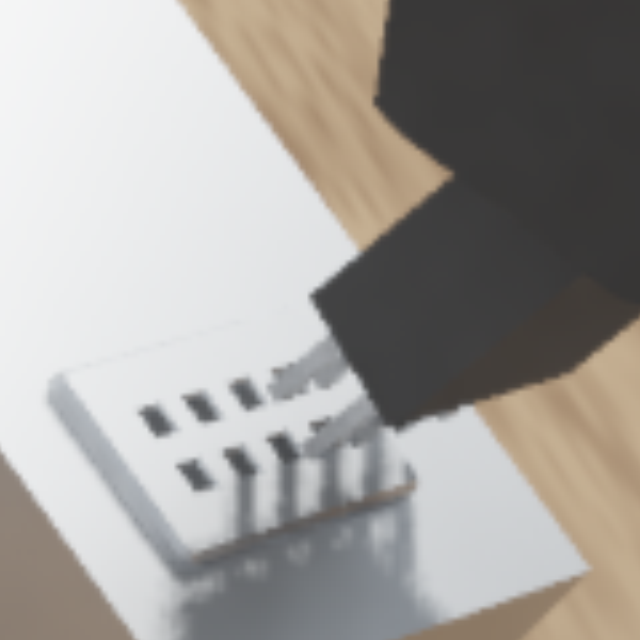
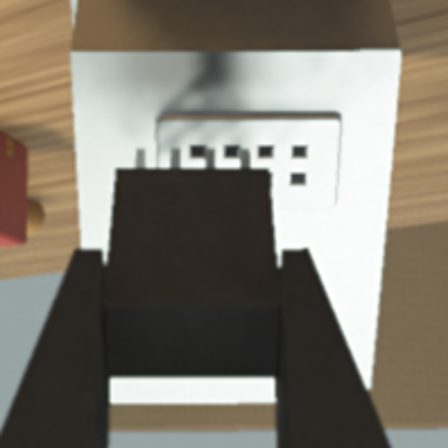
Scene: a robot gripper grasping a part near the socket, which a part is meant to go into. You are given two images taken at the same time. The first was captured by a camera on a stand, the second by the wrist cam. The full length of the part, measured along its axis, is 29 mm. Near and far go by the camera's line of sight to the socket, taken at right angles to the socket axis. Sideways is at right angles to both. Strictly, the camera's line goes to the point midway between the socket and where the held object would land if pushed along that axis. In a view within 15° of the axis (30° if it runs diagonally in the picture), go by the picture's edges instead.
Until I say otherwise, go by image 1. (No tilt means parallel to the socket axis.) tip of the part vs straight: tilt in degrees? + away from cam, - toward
+2°

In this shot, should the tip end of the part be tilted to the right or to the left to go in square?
It should be tilted to the right.

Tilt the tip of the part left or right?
Right

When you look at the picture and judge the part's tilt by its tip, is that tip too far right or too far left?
The tip is too far left.

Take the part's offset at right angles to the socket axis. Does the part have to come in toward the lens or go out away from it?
in

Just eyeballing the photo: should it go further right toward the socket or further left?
It should go further left.

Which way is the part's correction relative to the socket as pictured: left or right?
Left
